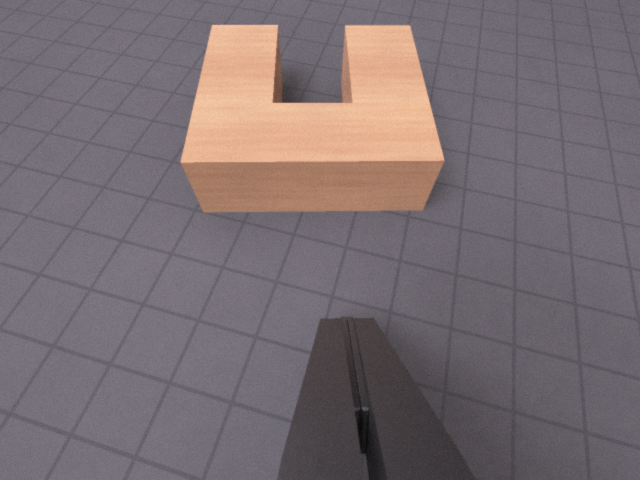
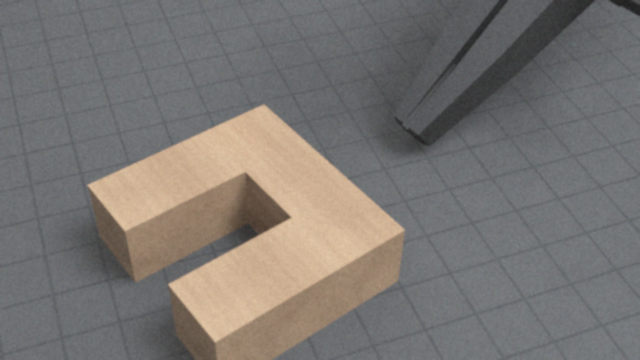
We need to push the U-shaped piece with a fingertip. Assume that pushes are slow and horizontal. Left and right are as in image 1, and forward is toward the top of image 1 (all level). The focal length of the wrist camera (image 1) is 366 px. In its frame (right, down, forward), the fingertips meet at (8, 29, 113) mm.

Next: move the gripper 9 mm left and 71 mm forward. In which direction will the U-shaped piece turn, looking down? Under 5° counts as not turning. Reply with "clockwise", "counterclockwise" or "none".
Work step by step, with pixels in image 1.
The push goes from (346, 334) to (317, 160).
In image 1, it goes mostly up.
The center of mass is at (312, 120). Projected to the push's height, it's at (312, 128).
The push's line passes through the center of mass.
Pushing up, through the center of mass, slides it with almost no turn.
Answer: none
